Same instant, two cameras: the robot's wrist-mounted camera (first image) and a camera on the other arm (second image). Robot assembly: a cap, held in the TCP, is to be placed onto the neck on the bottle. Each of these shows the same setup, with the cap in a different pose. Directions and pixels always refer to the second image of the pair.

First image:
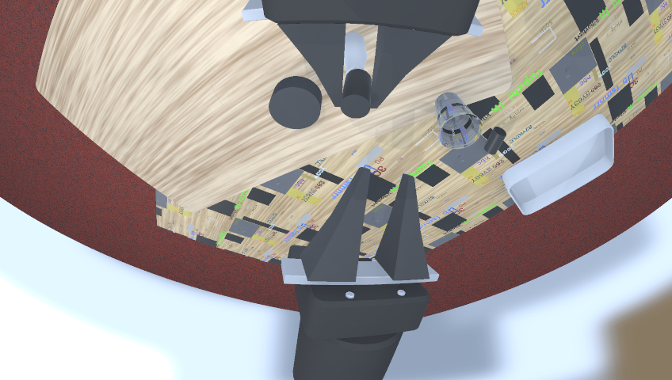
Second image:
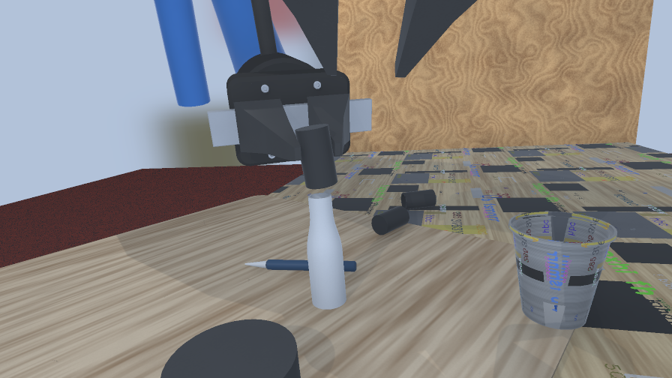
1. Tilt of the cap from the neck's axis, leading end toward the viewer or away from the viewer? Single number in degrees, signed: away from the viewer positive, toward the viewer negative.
3
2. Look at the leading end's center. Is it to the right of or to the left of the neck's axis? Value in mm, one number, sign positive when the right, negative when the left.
2
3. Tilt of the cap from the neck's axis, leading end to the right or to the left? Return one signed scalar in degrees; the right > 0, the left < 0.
5
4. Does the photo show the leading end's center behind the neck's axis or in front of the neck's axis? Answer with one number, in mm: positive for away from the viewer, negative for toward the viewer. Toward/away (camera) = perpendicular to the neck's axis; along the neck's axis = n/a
0

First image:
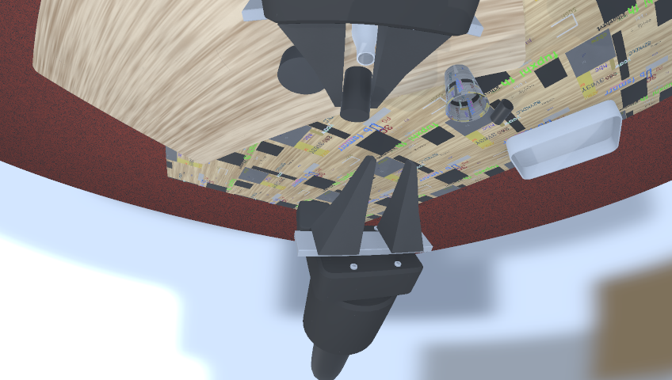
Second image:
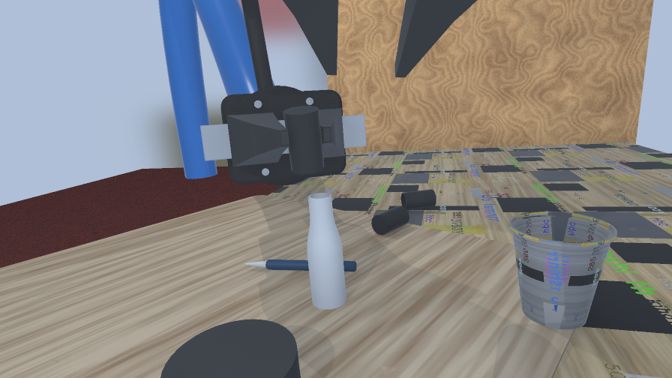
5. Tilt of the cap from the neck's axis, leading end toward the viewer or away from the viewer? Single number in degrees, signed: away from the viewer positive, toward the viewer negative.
12
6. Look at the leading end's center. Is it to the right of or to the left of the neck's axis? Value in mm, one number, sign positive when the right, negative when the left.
-5
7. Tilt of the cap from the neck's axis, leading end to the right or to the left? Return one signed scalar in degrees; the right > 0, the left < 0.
1
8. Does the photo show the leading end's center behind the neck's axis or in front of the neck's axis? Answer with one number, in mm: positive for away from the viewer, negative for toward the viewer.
-1

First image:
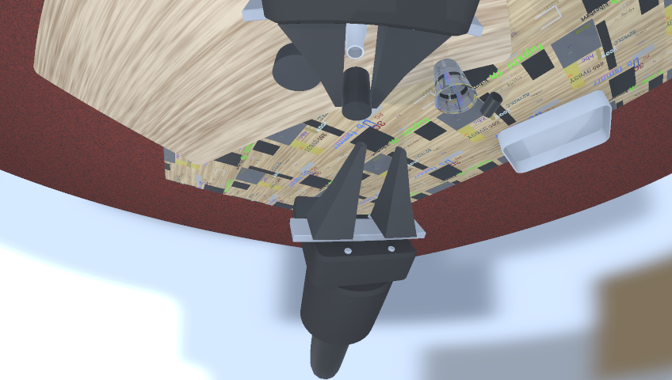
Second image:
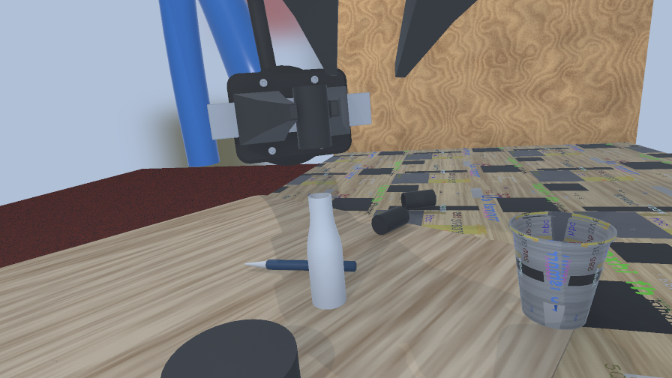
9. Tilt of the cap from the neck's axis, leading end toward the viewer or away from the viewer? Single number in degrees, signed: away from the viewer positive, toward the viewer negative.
0
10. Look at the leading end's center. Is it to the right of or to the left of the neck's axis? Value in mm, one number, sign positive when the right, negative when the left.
0
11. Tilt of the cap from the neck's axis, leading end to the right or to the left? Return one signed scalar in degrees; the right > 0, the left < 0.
0
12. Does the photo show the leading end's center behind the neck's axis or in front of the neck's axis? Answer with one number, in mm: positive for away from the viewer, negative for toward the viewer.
0

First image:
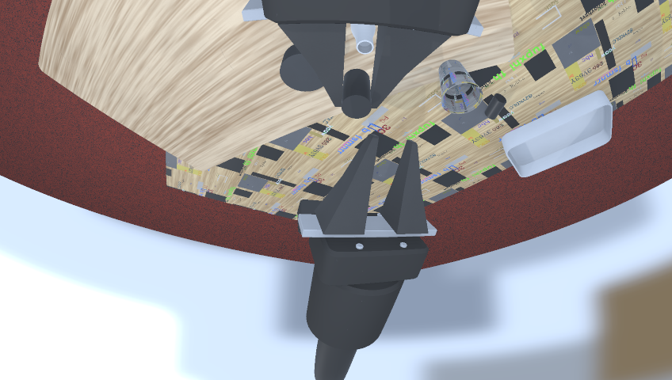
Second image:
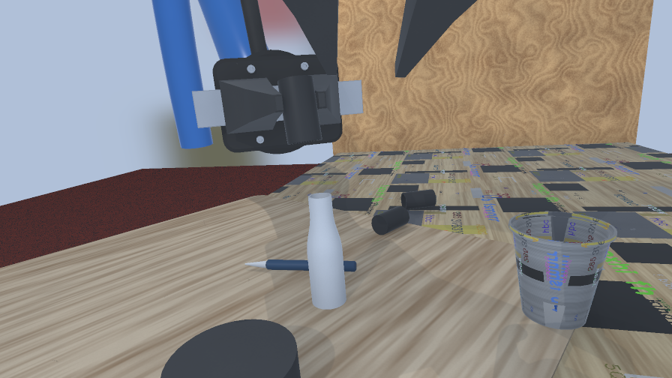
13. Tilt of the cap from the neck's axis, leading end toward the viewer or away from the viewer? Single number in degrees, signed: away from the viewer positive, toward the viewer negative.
-8
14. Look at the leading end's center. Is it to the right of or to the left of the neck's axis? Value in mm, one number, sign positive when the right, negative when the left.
-5
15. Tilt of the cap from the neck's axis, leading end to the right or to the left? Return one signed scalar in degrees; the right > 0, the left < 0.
3
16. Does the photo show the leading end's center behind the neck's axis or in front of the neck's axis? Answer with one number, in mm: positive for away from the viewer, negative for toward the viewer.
-8
